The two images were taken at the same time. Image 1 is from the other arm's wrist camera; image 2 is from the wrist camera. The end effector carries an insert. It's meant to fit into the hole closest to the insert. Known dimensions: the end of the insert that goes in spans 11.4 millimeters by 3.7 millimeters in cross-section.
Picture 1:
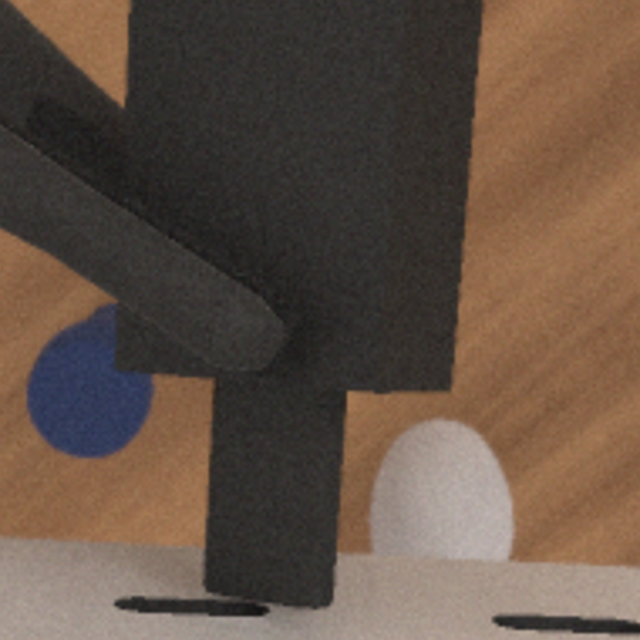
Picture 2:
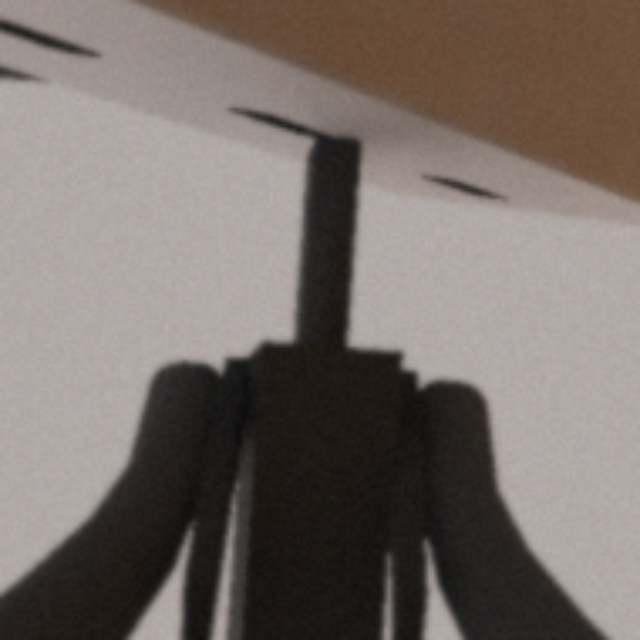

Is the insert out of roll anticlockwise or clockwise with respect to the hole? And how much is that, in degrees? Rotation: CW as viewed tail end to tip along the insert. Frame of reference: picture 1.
38 deg clockwise

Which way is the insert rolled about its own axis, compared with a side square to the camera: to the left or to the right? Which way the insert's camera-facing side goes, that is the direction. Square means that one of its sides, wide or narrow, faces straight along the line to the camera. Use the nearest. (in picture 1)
Left

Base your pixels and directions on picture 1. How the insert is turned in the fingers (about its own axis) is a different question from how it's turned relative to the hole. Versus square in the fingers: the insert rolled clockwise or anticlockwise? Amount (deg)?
5 deg clockwise

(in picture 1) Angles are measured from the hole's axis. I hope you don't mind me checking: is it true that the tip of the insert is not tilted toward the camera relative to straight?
No

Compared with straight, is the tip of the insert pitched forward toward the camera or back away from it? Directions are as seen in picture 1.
The tip is pitched forward toward the camera.

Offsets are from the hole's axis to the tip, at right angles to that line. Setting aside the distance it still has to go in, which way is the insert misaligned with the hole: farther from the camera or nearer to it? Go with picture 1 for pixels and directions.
Farther
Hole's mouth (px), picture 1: [192, 606]
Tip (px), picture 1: [266, 598]
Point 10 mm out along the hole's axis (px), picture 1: [198, 477]
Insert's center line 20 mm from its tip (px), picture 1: [282, 331]
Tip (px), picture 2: [334, 147]
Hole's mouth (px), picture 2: [284, 124]
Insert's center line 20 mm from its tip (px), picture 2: [316, 401]
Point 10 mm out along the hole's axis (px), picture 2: [261, 253]
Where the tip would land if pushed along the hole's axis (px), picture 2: [335, 139]
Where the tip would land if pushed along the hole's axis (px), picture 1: [266, 606]
